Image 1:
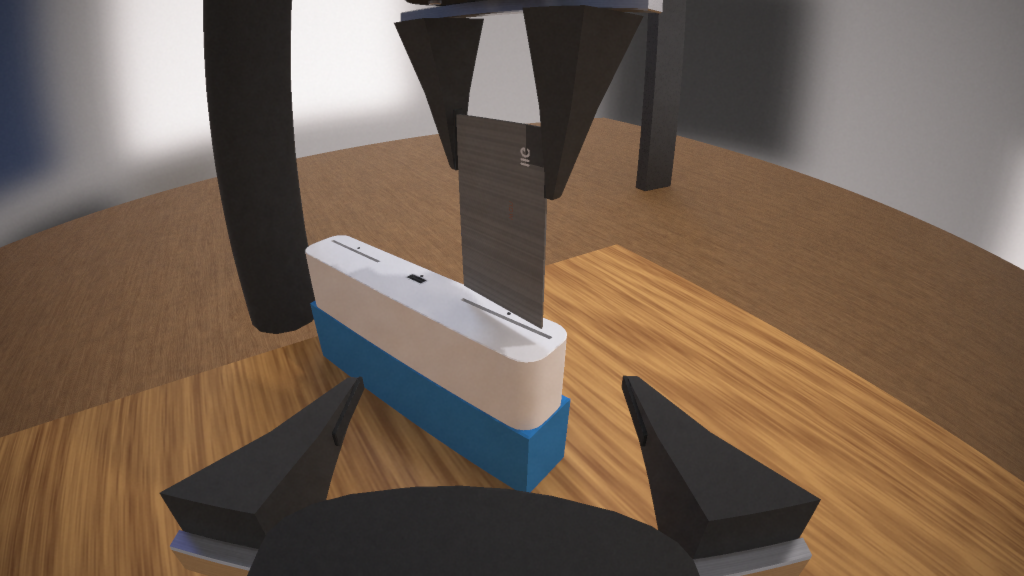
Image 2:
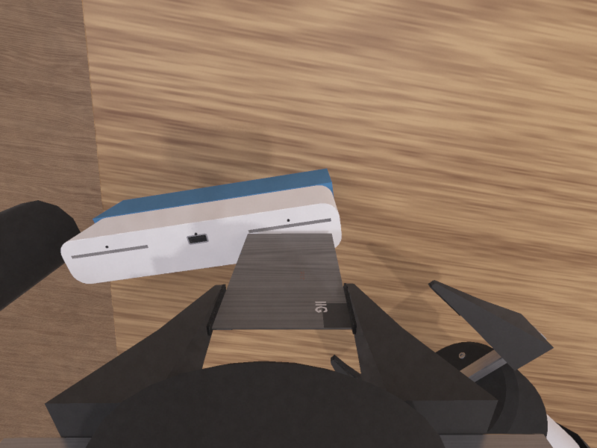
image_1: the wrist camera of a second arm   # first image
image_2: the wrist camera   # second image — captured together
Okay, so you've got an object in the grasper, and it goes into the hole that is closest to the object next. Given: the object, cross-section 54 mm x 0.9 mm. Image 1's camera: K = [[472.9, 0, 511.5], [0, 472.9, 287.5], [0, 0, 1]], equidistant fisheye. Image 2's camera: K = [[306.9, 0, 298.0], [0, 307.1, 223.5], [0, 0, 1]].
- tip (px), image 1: (500, 305)
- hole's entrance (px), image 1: (503, 317)
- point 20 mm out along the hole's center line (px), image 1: (503, 280)
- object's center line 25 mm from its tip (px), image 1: (499, 257)
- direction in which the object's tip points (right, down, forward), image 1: [0.00, 0.87, 0.48]
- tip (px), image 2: (289, 233)
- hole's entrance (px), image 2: (289, 225)
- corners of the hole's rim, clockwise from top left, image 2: (248, 230), (330, 218), (331, 221), (248, 233)
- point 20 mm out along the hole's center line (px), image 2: (288, 239)
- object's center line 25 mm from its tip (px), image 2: (288, 252)
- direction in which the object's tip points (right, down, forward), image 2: [0.01, -0.40, 0.92]
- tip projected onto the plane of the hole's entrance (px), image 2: (290, 229)
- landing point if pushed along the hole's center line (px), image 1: (500, 319)
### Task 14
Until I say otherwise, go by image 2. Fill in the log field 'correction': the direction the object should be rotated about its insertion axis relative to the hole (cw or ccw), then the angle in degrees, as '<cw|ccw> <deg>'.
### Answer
ccw 8
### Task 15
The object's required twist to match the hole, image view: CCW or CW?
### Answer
CCW
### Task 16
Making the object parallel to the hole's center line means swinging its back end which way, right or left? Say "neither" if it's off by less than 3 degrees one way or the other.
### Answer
neither
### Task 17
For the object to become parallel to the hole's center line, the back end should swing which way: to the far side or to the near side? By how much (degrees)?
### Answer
0 degrees
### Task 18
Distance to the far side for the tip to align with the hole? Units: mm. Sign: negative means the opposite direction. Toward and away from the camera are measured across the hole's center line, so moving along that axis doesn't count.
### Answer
-2
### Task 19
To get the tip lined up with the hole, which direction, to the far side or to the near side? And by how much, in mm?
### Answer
near side, 2 mm
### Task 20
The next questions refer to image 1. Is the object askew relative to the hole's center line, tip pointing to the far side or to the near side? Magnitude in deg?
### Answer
0 degrees
